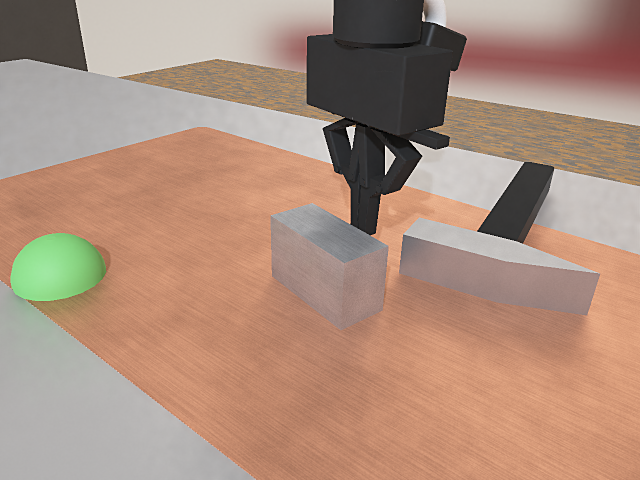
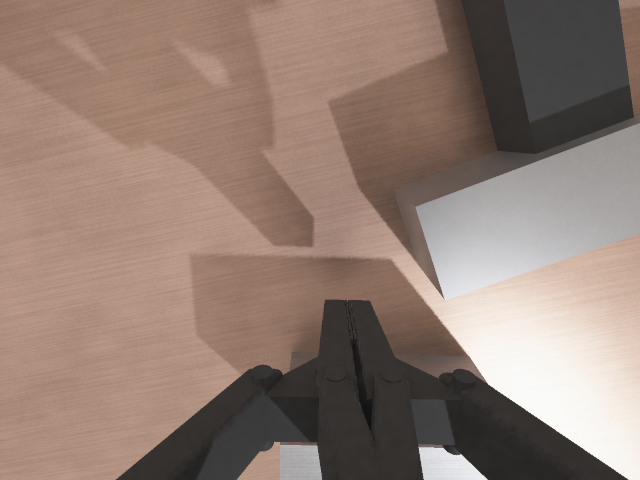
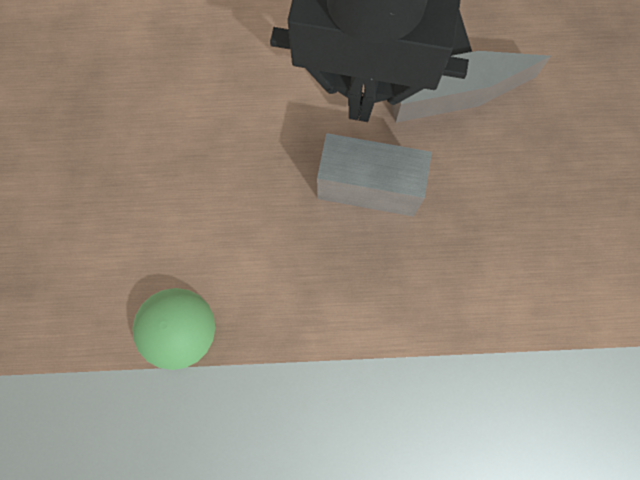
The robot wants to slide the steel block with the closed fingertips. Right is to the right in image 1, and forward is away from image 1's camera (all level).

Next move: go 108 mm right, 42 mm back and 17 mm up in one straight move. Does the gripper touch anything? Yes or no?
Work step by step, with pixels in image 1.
Path of the gripper's tip: (362, 231) to (546, 241)
Height above the table: 23 mm to 40 mm
After 22 mm, a finger hits the hammer at (407, 230).
Answer: Yes
